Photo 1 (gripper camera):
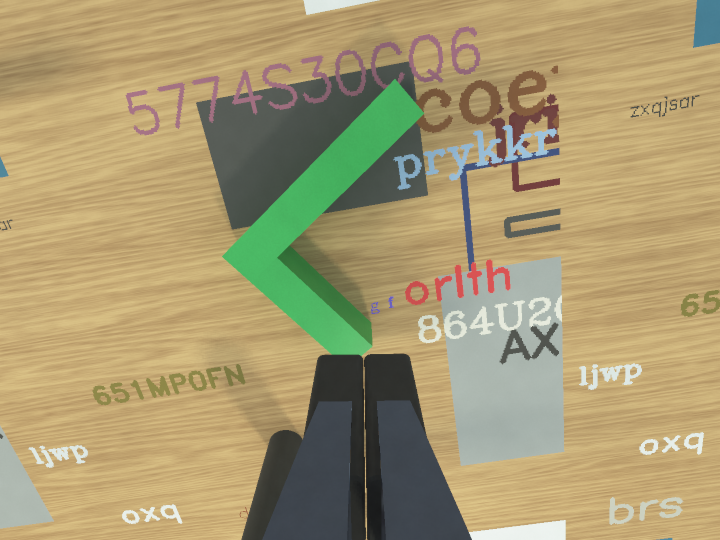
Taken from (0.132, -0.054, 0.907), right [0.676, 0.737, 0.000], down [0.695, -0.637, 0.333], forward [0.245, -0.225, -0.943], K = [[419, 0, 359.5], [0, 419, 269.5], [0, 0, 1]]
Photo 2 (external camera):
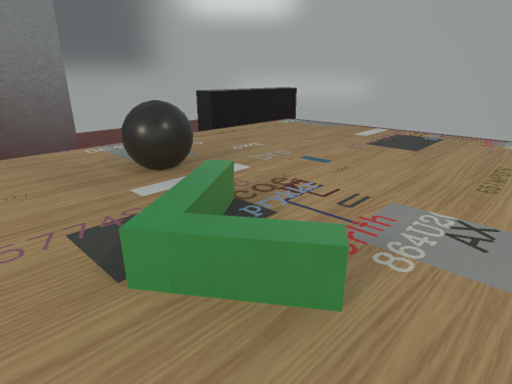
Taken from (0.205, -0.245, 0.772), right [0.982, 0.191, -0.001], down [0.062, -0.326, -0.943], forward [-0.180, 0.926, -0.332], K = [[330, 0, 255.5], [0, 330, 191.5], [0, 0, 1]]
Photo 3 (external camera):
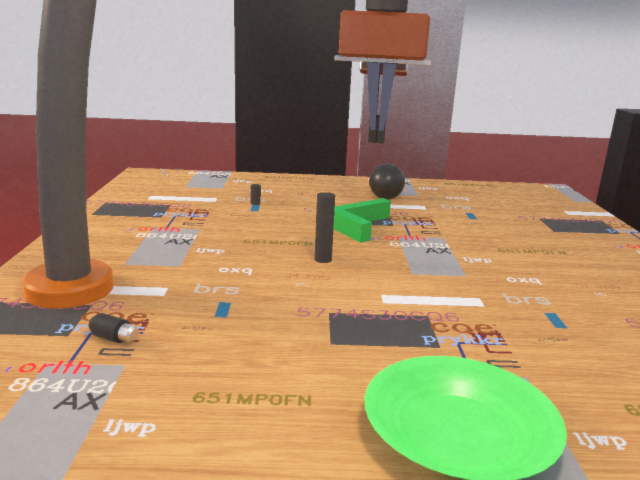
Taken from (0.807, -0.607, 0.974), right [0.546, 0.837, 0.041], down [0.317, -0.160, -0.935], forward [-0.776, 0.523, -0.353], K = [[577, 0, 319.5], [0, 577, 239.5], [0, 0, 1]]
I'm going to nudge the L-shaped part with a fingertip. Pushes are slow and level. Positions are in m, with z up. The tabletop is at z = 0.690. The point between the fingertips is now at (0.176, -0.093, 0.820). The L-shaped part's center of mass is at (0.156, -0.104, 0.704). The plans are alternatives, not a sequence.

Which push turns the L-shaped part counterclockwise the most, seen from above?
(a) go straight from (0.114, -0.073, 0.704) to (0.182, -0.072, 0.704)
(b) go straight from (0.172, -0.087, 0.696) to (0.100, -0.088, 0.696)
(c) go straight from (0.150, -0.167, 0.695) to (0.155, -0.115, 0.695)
(b)

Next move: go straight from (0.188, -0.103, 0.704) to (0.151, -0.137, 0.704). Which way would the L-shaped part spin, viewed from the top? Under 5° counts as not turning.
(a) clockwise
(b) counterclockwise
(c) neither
a

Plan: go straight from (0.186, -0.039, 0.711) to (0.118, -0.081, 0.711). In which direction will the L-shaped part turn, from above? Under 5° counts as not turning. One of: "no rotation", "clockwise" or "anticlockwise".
anticlockwise

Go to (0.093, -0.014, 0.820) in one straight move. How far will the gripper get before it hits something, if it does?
All the way

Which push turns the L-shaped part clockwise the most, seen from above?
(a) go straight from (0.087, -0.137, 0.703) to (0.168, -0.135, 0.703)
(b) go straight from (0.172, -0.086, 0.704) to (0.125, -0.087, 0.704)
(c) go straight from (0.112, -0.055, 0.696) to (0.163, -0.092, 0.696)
(c)

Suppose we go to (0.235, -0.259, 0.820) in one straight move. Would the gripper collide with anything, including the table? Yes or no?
No

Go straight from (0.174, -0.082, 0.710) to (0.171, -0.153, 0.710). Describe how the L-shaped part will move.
It slides, and turns clockwise by about 15° (seen from above).

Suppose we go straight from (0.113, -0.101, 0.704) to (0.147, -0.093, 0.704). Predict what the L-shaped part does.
It slides, and turns clockwise by about 20° (seen from above).

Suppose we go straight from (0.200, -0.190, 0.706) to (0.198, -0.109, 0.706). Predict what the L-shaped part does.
It slides, and turns counterclockwise by about 30° (seen from above).
